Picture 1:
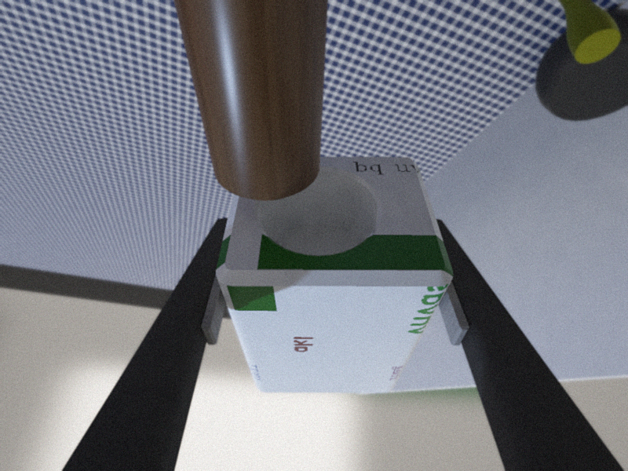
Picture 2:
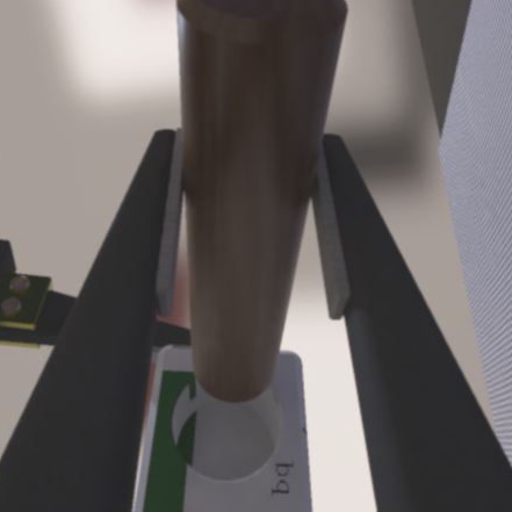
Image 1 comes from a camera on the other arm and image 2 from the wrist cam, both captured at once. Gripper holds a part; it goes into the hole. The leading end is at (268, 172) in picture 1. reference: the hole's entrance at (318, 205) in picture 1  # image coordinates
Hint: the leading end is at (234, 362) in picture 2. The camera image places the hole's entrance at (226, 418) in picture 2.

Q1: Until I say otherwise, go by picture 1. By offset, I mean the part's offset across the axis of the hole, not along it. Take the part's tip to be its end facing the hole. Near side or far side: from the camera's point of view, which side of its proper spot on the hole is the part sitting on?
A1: Far side

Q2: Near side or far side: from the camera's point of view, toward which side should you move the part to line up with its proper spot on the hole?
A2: Near side
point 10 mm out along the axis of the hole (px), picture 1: (318, 171)
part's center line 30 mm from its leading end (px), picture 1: (254, 13)
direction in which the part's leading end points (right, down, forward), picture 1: [-0.03, 0.67, 0.75]
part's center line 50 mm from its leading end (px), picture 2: (243, 245)
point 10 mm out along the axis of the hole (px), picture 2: (227, 402)
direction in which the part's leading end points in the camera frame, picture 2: [-0.03, 0.73, 0.68]
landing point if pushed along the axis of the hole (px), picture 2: (233, 378)
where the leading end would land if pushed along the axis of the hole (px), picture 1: (271, 201)

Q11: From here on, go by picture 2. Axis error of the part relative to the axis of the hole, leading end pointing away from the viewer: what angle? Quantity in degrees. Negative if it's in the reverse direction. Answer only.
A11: +1

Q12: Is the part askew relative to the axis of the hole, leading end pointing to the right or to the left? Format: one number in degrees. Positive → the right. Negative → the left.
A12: 0
